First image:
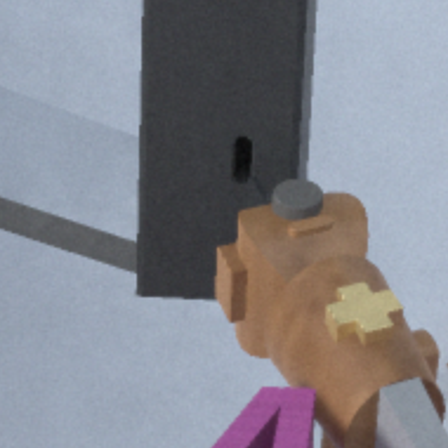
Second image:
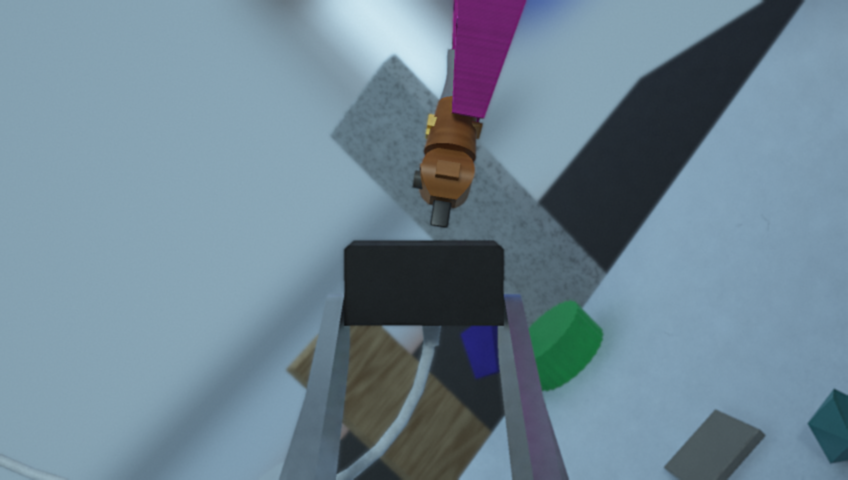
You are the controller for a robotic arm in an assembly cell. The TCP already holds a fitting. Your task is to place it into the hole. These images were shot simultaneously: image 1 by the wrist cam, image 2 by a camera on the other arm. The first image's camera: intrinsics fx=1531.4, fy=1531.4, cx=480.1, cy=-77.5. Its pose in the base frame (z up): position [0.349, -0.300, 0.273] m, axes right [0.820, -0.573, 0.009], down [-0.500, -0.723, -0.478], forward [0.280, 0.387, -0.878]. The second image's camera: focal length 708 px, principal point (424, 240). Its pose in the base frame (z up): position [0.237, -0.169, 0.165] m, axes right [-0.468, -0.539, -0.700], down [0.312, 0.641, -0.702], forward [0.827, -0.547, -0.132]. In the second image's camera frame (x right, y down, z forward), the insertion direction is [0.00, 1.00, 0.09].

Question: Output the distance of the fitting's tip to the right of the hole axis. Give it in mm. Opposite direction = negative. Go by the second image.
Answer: 1.6
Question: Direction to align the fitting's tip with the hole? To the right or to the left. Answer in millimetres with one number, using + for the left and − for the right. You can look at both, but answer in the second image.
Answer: 1.6
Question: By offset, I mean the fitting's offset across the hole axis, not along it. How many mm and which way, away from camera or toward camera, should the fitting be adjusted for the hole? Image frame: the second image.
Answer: 1.2 mm toward the camera.
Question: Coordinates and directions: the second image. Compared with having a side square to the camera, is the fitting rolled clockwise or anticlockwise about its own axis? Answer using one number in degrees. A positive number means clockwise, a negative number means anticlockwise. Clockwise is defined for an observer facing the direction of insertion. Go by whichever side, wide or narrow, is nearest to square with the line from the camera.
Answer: -1
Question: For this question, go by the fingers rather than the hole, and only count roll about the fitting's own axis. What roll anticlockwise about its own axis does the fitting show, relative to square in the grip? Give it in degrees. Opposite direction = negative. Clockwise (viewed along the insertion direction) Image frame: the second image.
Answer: -1
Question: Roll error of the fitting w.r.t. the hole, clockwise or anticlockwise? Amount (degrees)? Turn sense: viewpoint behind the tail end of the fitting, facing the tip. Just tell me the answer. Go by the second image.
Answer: anticlockwise, 1 deg
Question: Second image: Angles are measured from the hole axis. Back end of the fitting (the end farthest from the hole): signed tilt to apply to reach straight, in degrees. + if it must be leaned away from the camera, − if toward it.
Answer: -27°
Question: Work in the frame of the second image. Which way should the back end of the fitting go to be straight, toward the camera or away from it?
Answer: Toward the camera, by 27°.
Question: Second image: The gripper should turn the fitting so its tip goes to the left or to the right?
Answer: So the tip goes to the right.
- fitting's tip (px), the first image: (252, 194)
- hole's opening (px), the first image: (242, 161)
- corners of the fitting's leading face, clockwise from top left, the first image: (247, 177), (258, 175), (256, 212), (245, 214)
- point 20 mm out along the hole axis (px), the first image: (211, 274)
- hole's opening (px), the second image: (431, 241)
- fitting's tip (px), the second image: (438, 226)
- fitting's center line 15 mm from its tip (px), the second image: (448, 163)
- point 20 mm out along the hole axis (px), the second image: (431, 145)
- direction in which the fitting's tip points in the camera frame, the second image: [-0.15, 0.92, -0.37]
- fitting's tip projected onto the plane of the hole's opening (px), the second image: (438, 241)
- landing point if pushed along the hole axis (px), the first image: (256, 178)
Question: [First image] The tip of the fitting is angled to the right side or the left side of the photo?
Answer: It is angled to the left side.
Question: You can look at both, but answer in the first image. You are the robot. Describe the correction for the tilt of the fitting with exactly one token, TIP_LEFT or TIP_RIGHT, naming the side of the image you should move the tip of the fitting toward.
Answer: TIP_RIGHT
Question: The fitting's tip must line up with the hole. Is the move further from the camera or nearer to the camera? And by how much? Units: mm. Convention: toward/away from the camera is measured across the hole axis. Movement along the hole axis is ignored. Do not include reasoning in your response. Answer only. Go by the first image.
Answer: nearer, 1.3 mm
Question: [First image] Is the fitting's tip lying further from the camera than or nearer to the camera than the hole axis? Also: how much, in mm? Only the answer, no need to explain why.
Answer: further, 1.3 mm
